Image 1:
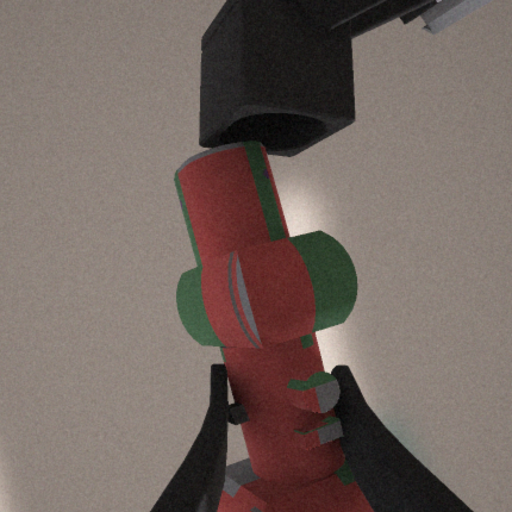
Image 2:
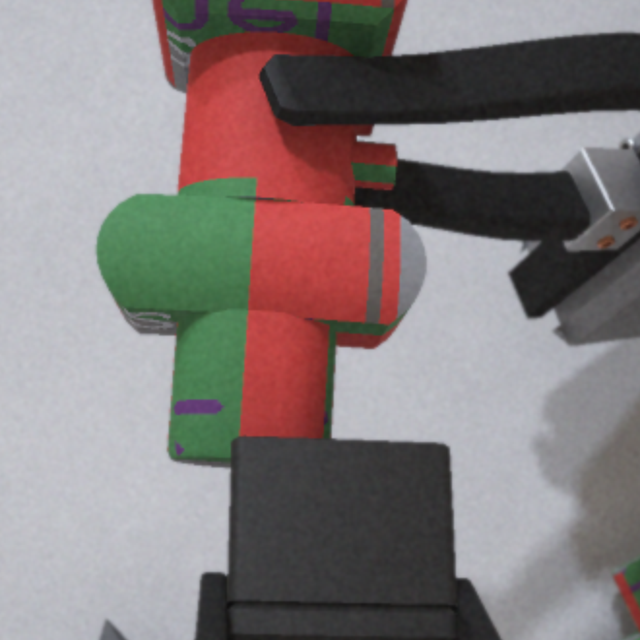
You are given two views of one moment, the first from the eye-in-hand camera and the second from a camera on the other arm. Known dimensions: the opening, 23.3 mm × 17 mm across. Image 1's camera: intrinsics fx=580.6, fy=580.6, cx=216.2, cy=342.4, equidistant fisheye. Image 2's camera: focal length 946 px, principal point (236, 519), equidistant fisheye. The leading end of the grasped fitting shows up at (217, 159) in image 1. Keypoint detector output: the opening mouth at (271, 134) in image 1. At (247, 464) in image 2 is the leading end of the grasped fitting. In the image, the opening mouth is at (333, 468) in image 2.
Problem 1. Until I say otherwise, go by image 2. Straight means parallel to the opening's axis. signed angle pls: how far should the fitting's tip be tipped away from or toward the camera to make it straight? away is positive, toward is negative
-15.8°
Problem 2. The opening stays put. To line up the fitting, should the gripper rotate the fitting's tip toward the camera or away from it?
Rotate the tip 15.8° toward the camera.
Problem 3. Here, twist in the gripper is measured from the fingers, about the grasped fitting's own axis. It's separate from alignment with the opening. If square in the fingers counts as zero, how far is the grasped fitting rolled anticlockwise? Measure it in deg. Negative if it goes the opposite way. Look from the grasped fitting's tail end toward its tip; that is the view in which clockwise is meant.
-18.3
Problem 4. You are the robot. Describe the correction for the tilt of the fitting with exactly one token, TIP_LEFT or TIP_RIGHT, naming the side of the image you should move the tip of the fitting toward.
TIP_RIGHT
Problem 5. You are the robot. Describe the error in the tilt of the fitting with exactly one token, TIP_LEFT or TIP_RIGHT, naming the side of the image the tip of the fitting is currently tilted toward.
TIP_LEFT
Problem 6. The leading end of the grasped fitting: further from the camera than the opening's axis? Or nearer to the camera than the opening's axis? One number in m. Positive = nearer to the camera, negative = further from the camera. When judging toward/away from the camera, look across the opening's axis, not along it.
-0.0063
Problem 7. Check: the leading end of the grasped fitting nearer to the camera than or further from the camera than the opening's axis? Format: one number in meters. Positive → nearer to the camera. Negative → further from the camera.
-0.0063
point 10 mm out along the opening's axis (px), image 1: (271, 185)
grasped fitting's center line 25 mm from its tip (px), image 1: (250, 279)
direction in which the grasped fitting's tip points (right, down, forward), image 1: [-0.26, -0.96, -0.09]
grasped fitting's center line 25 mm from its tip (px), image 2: (259, 292)
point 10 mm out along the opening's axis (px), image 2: (332, 400)
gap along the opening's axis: 0.0029 m
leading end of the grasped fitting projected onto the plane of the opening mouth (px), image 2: (247, 483)
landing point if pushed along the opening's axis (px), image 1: (217, 145)
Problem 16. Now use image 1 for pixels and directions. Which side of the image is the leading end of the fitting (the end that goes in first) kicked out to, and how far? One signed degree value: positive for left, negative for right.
15.8°
